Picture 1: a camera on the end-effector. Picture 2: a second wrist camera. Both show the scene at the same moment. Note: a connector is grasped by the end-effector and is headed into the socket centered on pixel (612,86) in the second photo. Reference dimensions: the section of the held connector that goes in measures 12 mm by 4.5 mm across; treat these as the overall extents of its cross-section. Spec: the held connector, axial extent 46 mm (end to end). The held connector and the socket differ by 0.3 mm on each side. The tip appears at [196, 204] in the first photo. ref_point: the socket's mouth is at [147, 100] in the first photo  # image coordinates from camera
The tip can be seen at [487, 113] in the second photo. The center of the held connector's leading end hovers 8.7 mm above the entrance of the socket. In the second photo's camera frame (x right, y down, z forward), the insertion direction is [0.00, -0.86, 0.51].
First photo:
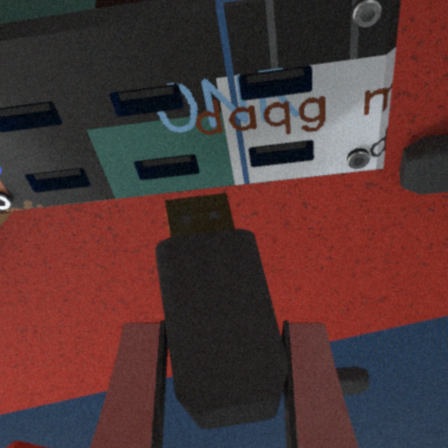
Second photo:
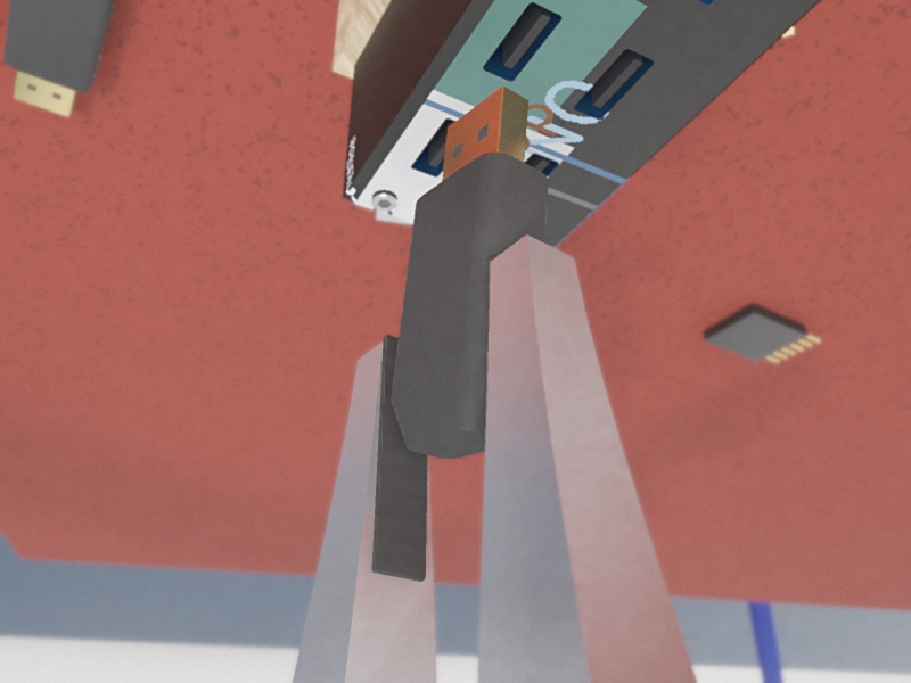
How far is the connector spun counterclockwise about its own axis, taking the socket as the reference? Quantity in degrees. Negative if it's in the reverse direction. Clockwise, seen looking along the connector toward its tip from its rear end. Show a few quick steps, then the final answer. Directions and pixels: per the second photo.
Across its tip, its midline runs from [473, 105] to [500, 120]
Matched to the socket, that would run from [472, 107] to [501, 119]
So it's rolled about 9° clockwise
Final answer: -9
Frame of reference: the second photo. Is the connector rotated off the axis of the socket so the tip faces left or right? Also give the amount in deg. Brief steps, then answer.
Tip at [487, 113]
30 mm back along its center line: [468, 318]
If it were straight, that would be at [492, 302]
The difference has a component of 28.3 px left
At about 8.49 px/mm, that's 28.3 / 8.49 = 3.3 mm
Its rear end leans asin(3.3 / 30) = 6° that way, so its tip points right
Final answer: Right, 6°
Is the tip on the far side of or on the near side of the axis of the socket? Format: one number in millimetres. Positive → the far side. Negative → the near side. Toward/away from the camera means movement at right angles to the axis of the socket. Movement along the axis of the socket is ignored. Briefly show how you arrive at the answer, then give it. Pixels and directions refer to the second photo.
The second photo: tip at [487, 113], socket at [612, 86]
The first photo: tip at [196, 204], socket at [147, 100]
Let g be the gap along the axis, d the offset away from the second photo's camera, and s the offset to the right in the second photo
s ≈ -17.3 mm
In the second photo it looks 0.4 mm out along the axis: 0.69 g + 0.72 d + 0.07 s = 0.4
In the first photo it looks 16.8 mm out along the axis: 0.6 g - 0.68 d - 0.43 s = 16.8
Solving: g = 8.7 mm, d = -6.1 mm
Final answer: -6.1
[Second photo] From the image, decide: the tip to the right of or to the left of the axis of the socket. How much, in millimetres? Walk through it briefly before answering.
Tip at [487, 113], socket at [612, 86]
Gap along the axis ≈ 8.7 mm
Pushed straight in, it lands at [486, 67]
Its miss has a component of 124.8 px left
Scale that way ≈ 7.21 px/mm
Offset = 124.8 / 7.21 = 17.3 mm
Final answer: Left, 17.3 mm
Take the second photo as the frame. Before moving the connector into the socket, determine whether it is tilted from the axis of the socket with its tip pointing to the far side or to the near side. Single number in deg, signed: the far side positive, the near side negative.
-7
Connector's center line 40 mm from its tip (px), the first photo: [231, 383]
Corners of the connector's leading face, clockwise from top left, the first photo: [164, 199], [226, 191], [226, 208], [166, 216]
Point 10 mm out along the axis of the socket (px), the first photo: [143, 139]
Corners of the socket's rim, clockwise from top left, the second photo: [626, 47], [656, 61], [600, 120], [571, 108]
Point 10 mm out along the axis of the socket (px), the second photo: [619, 138]
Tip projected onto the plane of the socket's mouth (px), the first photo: [197, 172]
